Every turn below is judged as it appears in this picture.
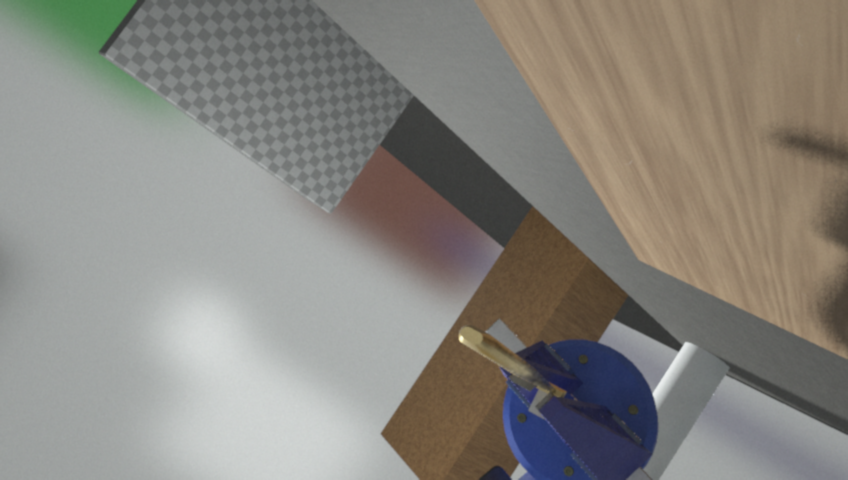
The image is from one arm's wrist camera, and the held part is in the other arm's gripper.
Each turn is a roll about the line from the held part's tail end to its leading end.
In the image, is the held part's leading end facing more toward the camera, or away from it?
Toward

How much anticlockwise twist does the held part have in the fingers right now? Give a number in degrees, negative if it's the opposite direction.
19

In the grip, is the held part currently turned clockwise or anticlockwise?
Anticlockwise
